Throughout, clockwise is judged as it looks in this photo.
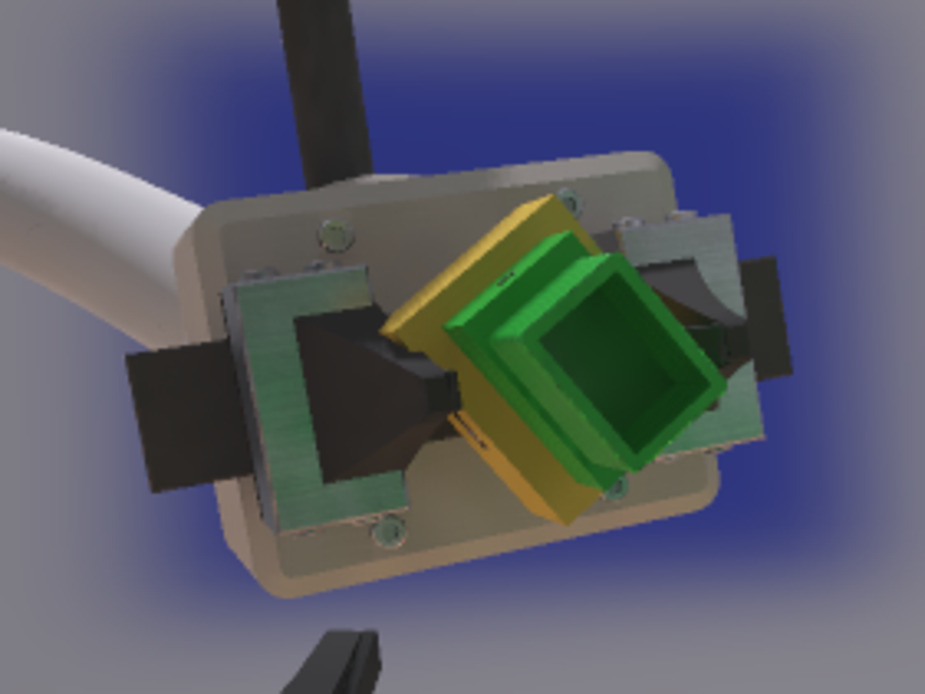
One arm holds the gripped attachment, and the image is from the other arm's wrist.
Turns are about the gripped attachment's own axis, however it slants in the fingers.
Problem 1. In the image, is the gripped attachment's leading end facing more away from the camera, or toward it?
Toward
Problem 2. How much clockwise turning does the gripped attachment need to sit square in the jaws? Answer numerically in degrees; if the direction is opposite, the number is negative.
32
